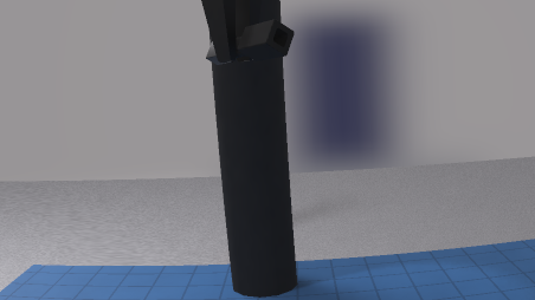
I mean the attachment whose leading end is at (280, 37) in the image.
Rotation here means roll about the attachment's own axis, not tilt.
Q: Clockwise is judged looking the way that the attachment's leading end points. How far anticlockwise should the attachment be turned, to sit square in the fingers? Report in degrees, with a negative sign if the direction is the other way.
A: -29
